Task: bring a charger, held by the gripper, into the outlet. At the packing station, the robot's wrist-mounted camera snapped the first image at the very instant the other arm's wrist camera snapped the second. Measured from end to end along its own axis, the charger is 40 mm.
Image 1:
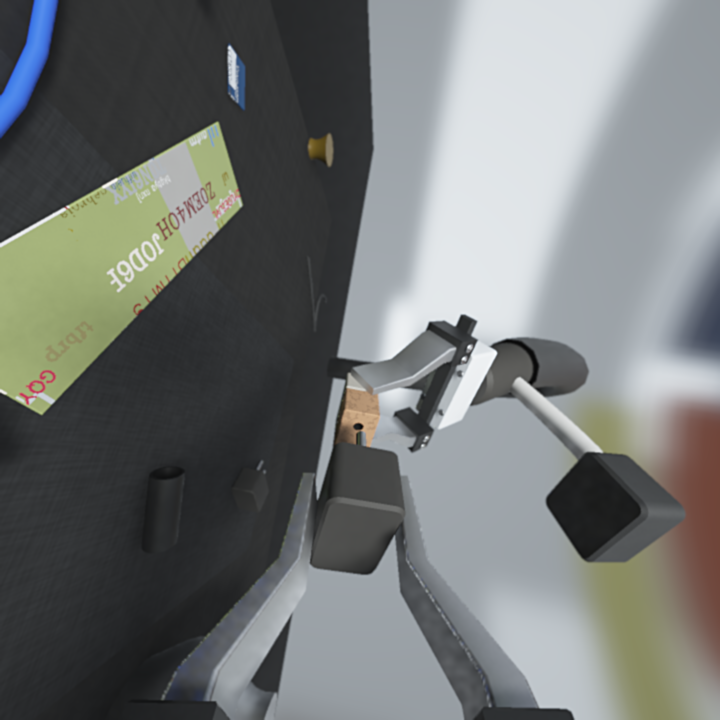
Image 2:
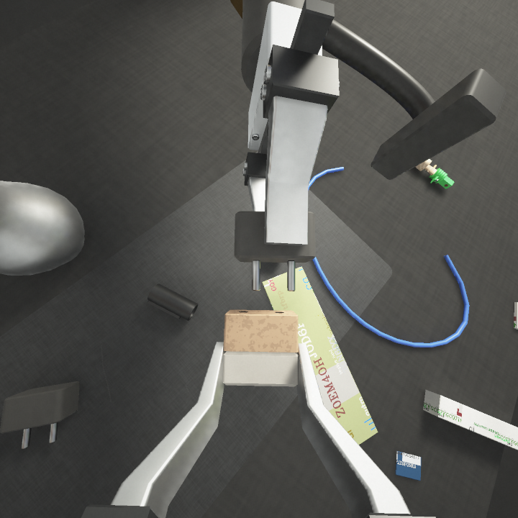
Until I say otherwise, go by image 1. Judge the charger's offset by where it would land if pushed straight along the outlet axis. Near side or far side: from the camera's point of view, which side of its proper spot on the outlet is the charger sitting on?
Near side
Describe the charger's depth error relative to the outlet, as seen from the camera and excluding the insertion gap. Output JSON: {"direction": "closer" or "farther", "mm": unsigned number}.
{"direction": "closer", "mm": 6.4}
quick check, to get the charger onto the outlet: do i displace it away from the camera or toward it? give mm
away from the camera, 6.4 mm
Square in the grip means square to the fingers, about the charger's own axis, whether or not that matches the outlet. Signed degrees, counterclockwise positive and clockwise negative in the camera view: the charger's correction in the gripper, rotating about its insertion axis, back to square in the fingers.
13°
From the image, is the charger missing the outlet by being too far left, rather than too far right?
No
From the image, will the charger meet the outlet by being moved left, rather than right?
Yes
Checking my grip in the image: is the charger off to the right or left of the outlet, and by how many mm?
Right, 1.0 mm
